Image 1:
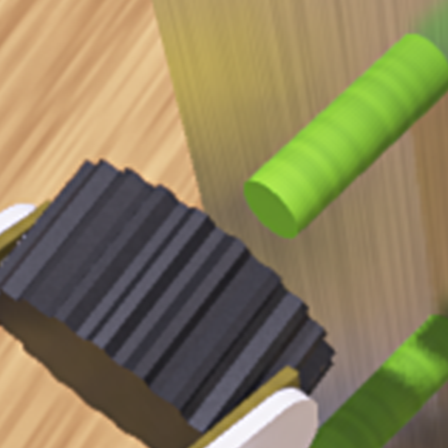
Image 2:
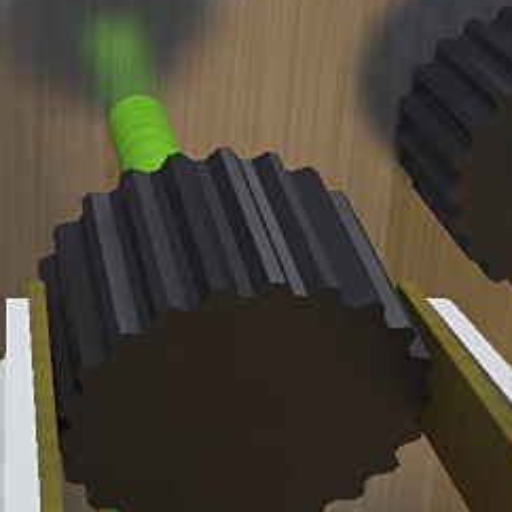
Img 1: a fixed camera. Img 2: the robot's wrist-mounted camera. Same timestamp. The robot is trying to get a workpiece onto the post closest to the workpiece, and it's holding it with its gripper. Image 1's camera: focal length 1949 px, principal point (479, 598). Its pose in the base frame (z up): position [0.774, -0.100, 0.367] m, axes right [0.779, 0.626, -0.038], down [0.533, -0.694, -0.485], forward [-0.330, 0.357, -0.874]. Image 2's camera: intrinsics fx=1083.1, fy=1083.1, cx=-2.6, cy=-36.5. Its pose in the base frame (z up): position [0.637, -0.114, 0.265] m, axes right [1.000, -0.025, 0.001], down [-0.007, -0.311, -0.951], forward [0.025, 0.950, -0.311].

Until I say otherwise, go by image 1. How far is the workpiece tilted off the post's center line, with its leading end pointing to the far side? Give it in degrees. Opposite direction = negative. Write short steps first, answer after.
Leading end at (208, 267)
10 mm back along its center line: (153, 337)
If it were straight, that would be at (145, 326)
The difference has a component of 4.2 px to the far side
At about 3.12 px/mm, that's 4.2 / 3.12 = 1.3 mm
Its back end leans asin(1.3 / 10) = 7° that way, so its leading end points to the near side
So: -7
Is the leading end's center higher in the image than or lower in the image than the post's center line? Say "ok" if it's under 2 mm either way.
ok
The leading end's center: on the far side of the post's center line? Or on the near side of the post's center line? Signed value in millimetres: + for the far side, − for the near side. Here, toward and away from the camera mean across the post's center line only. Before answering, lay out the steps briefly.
Image 1: leading end at (208, 267), post at (270, 209)
Image 2: leading end at (200, 278), post at (173, 231)
Let g be the gap along the axis, d the offset away from image 1's camera, and s the offset downward in image 1
s ≈ -0.1 mm
In image 1 it looks 9.4 mm out along the axis: 0.91 g + 0.42 d = 9.4
In image 2 it looks 1.1 mm across the axis (right is positive): -0.8 d + 0.61 s = 1.1
Solving: g = 11.0 mm, d = -1.5 mm
So: -1.5
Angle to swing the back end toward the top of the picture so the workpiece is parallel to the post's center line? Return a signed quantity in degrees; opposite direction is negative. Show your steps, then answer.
Leading end at (208, 267)
10 mm back along its center line: (153, 337)
If it were straight, that would be at (145, 326)
The difference has a component of 13.6 px toward the bottom of the picture
At about 9.42 px/mm, that's 13.6 / 9.42 = 1.4 mm
Its back end leans asin(1.4 / 10) = 8° that way, so its leading end points toward the top of the picture
So: +8
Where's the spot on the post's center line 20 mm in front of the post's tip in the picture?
(148, 324)
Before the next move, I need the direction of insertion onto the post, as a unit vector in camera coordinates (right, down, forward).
[0.63, -0.69, 0.36]
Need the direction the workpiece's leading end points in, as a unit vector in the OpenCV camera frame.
[0.57, -0.80, 0.20]
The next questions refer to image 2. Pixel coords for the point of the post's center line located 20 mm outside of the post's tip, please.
(210, 343)
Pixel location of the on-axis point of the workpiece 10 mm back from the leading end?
(224, 355)
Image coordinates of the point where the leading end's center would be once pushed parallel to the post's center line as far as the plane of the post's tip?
(180, 221)
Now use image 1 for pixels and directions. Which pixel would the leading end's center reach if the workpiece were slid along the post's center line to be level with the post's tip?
(273, 205)
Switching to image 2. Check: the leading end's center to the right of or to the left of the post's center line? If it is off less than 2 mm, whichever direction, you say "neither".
neither
